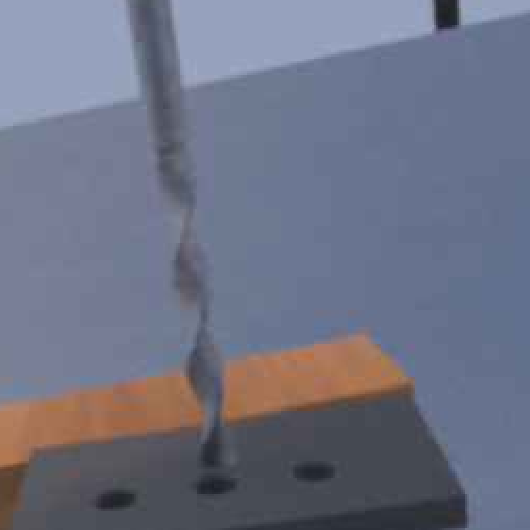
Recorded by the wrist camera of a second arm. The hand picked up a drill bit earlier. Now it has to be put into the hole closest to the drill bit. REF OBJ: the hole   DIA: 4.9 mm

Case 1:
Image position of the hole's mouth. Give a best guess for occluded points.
x=216, y=483
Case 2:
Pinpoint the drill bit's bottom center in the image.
x=219, y=464
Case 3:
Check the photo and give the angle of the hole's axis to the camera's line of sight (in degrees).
63°
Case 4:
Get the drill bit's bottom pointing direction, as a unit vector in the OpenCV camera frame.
[0.14, 0.92, 0.37]
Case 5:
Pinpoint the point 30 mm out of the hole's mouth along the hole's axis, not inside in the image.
x=177, y=241
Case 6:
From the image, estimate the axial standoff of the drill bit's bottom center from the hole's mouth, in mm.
1.2 mm
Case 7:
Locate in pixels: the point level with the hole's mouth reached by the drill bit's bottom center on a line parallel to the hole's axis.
x=220, y=473
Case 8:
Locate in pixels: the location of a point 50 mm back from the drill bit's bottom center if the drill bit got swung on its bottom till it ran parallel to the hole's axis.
x=153, y=37
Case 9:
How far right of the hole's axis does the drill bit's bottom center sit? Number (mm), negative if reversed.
0.8
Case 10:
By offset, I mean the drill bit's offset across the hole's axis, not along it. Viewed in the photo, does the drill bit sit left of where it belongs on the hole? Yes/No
No
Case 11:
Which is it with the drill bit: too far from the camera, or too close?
Too far from the camera, 2.7 mm.
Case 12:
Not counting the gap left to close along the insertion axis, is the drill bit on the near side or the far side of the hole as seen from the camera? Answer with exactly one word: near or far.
far
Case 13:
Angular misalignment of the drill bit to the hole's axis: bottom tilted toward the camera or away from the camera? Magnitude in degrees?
0°
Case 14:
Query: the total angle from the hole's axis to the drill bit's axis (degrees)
0°
